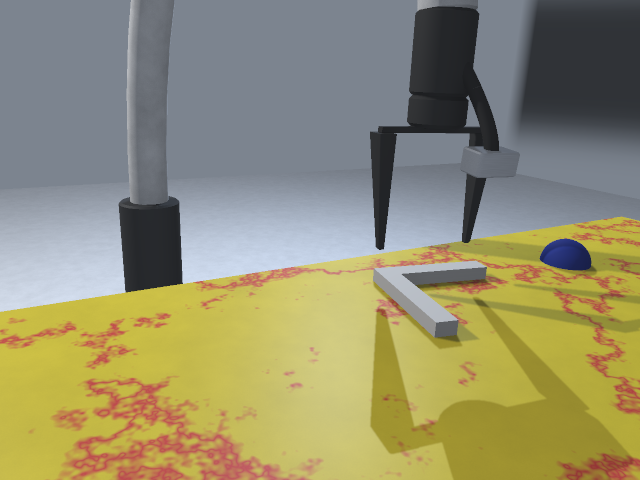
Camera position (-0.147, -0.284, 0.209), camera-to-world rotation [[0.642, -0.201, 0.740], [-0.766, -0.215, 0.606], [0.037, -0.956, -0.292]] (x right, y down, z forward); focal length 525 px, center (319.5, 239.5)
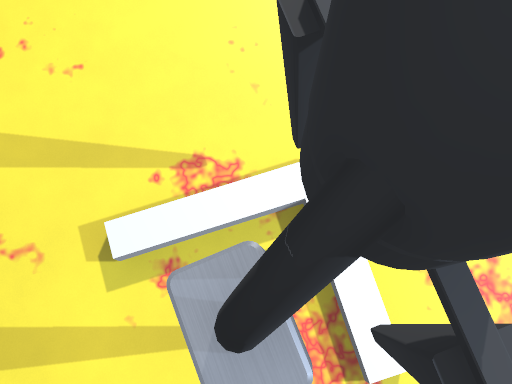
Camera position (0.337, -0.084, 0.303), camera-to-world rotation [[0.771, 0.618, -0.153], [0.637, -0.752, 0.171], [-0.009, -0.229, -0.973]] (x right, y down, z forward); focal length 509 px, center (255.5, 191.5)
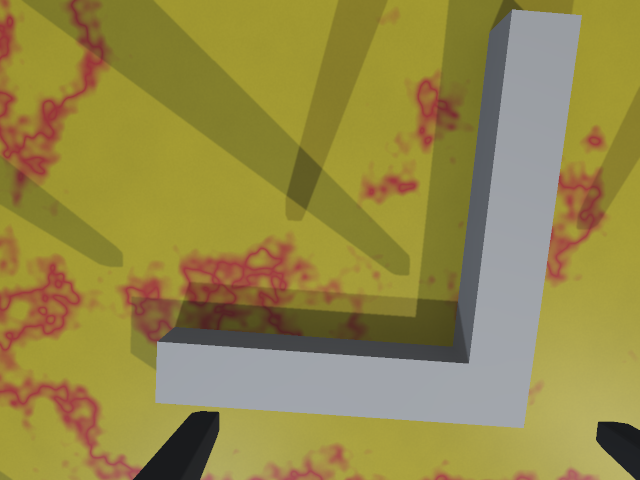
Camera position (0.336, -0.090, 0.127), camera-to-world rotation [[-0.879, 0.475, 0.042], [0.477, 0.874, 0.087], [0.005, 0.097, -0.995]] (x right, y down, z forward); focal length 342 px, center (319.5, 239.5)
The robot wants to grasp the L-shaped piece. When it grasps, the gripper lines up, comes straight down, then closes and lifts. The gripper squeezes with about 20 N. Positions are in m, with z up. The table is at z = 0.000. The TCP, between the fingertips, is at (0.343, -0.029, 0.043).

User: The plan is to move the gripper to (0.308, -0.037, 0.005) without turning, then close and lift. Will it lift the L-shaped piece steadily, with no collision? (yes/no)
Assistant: yes
